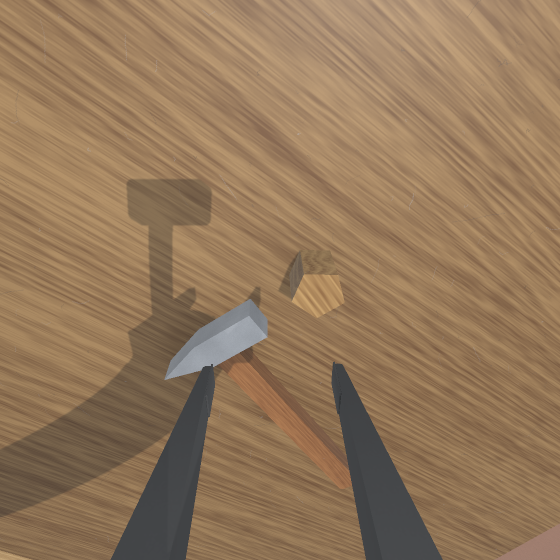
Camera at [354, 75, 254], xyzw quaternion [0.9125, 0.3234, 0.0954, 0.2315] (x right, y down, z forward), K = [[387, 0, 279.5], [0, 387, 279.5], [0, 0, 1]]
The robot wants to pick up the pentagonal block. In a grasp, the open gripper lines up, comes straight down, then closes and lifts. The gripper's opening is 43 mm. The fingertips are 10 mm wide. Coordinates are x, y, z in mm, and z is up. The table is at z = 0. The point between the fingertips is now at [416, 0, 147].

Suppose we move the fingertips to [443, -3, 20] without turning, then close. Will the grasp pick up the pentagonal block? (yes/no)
no
